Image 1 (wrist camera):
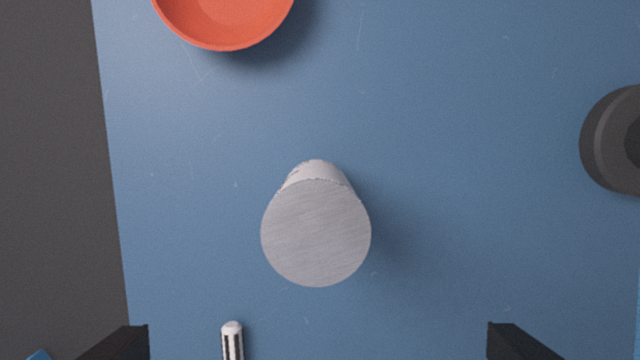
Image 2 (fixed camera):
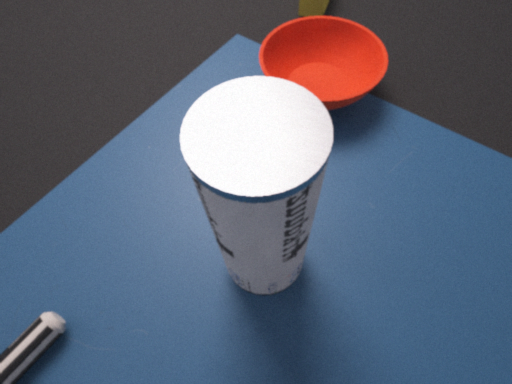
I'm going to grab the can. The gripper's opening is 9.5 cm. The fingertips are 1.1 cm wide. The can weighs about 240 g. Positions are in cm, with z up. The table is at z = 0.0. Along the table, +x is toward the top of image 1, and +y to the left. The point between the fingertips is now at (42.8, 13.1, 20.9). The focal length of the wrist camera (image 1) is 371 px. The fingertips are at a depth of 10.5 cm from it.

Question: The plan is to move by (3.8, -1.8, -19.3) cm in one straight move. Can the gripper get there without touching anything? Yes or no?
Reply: No

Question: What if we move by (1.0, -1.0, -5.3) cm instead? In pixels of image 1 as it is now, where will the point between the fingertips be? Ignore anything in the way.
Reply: (342, 248)

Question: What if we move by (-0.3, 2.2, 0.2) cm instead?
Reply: (238, 354)

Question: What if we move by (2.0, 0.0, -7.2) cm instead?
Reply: (318, 213)
